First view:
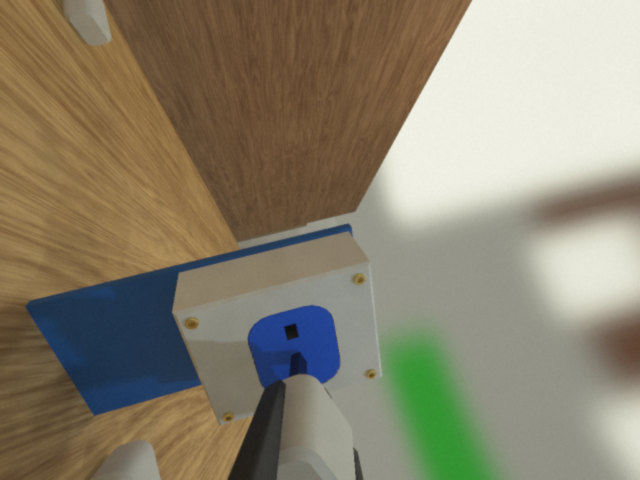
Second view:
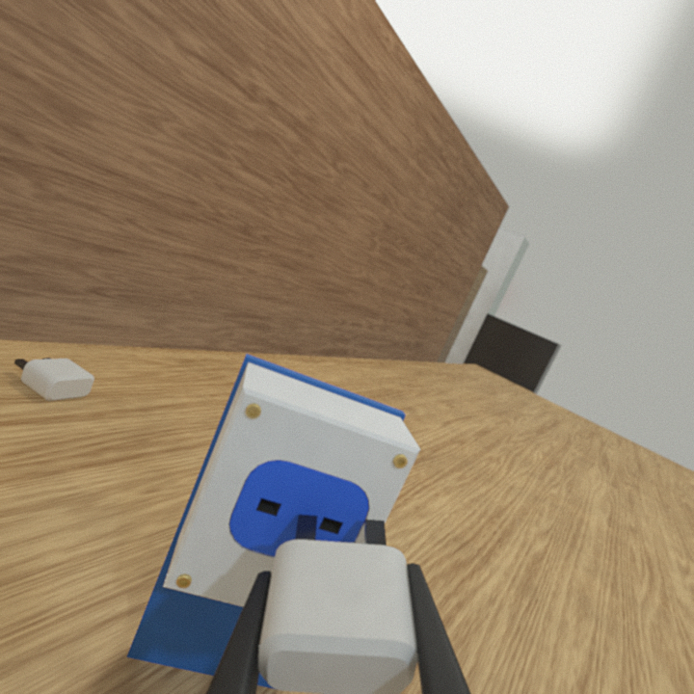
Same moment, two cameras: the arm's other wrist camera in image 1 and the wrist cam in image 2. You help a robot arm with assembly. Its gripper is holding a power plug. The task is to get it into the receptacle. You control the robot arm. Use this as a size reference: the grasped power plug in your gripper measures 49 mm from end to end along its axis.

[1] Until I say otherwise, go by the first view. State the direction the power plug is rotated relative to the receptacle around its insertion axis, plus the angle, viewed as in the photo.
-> counterclockwise, 19°
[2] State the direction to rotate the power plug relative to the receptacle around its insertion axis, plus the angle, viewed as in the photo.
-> clockwise, 19°
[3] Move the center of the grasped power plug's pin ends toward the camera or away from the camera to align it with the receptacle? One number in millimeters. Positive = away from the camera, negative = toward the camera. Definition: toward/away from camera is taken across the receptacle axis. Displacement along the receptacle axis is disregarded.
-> -13
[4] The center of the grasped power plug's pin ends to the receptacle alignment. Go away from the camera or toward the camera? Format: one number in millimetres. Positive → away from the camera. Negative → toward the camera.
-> -13
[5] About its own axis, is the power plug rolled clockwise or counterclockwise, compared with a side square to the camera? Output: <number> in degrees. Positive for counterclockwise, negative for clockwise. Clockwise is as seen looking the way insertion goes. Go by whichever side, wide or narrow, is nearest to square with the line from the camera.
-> 30
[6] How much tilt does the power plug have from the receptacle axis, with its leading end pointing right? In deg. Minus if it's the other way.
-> 13
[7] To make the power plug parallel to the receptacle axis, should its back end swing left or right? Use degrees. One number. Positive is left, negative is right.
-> -13
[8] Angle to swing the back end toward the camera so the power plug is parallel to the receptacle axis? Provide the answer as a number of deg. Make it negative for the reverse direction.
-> -4
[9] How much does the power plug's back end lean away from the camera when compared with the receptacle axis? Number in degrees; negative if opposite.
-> -4
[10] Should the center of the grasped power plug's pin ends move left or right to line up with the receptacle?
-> Left
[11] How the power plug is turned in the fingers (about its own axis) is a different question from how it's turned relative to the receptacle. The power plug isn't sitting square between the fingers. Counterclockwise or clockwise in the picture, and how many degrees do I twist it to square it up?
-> Counterclockwise, 10°
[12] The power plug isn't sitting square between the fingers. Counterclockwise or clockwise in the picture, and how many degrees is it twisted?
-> Clockwise, 10°
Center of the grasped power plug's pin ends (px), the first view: (312, 376)
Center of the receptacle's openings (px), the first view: (296, 352)
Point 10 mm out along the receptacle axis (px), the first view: (301, 370)
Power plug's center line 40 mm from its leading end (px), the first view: (309, 468)
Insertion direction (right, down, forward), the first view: [-0.23, -0.43, 0.88]
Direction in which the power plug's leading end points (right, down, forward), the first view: [0.01, -0.42, 0.91]
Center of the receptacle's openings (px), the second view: (300, 516)
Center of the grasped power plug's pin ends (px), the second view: (341, 520)
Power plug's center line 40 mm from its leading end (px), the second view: (338, 637)
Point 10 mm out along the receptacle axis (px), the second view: (301, 535)
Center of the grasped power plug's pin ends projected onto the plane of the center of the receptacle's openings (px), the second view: (340, 517)
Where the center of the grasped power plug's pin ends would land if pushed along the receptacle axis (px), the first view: (311, 372)
